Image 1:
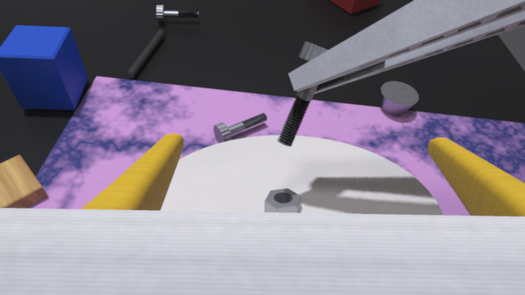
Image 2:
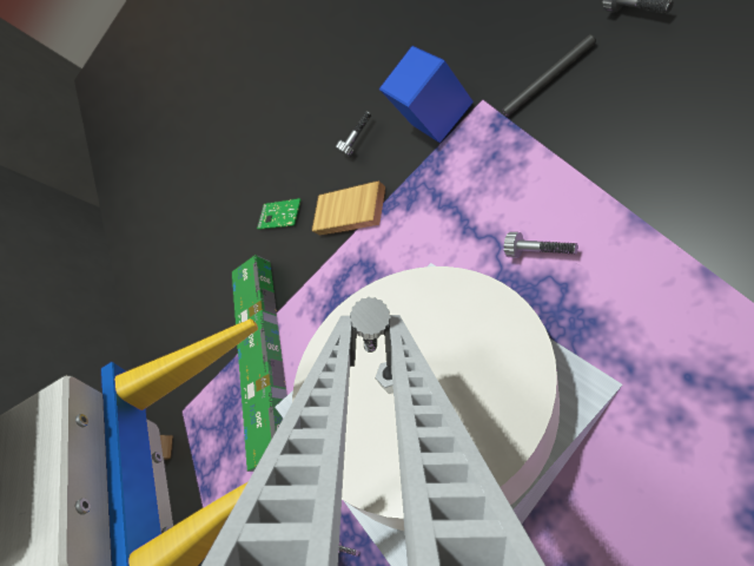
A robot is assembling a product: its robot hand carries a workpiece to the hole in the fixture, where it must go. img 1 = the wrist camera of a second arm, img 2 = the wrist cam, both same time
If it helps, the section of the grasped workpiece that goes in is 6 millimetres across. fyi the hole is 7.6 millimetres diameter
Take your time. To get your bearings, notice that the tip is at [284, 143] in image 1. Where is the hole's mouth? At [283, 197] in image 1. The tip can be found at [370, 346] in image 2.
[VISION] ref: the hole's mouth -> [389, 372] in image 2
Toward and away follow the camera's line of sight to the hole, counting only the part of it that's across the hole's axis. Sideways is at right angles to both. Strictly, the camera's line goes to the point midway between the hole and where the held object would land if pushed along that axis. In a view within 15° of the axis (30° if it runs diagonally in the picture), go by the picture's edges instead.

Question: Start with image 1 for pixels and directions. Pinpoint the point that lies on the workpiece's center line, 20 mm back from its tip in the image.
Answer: [305, 92]
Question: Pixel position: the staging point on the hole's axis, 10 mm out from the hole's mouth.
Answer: [283, 176]
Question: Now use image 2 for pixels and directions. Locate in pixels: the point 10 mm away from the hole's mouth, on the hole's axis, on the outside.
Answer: [382, 362]
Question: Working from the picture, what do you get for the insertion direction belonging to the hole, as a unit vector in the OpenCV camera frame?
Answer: [0.33, 0.60, 0.73]
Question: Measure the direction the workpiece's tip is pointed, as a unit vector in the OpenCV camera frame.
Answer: [-0.01, 0.43, 0.90]
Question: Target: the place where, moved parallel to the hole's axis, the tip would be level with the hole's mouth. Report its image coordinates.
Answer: [388, 373]
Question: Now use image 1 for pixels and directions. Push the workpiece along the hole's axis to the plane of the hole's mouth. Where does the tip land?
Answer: [282, 198]
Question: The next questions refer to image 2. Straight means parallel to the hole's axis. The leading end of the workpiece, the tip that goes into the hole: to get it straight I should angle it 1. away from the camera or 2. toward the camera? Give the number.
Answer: 2
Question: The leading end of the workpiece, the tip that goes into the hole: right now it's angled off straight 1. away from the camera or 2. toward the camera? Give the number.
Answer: 1
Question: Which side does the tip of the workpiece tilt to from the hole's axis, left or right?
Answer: left
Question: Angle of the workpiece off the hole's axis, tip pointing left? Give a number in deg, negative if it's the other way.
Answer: +10
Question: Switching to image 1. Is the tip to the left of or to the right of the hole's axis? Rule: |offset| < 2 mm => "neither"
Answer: neither
